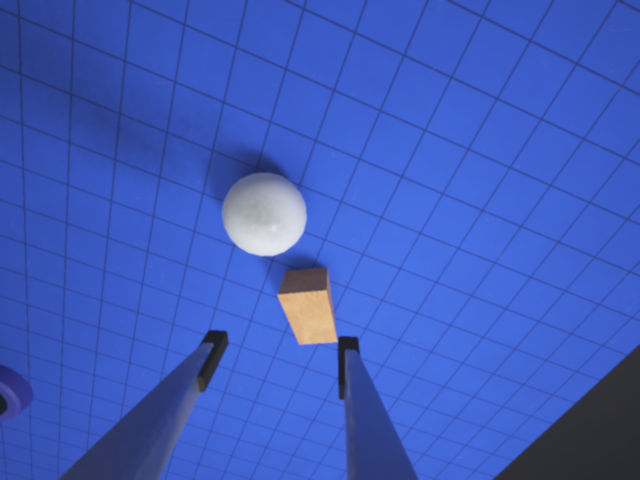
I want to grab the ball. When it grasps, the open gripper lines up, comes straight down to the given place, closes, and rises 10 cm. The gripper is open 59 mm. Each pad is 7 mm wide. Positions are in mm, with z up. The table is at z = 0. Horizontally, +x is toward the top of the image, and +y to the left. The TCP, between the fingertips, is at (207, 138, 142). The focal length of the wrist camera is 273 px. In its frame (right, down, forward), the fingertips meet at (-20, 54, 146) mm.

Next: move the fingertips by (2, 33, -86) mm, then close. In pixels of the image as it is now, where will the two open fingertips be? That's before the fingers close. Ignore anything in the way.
(225, 262) and (296, 265)

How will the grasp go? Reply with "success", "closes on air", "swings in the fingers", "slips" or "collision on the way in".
closes on air
